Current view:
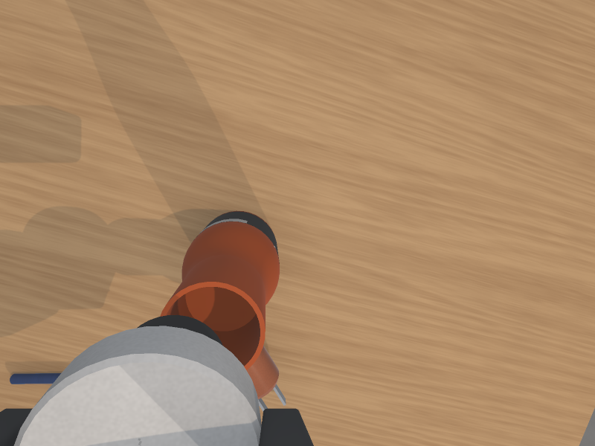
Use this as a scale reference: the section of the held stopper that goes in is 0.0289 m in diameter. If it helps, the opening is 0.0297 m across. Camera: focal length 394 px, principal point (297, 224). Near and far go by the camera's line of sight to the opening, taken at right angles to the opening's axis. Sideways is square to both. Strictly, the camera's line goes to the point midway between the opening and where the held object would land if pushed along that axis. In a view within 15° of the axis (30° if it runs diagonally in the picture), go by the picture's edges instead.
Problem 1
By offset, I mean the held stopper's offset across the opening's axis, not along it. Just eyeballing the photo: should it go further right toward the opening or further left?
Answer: It should go further right.
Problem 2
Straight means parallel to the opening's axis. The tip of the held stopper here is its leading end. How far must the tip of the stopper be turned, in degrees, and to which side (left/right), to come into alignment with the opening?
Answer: 5 degrees, right
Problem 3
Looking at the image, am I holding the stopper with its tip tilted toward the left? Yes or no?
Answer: Yes
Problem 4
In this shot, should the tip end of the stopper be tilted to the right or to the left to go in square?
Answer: It should be tilted to the right.
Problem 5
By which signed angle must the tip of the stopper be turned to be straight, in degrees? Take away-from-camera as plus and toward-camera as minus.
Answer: -2°
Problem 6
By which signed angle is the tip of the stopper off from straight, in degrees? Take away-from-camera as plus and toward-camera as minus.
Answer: +2°
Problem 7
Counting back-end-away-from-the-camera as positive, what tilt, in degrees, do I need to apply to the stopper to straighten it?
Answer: 2 degrees
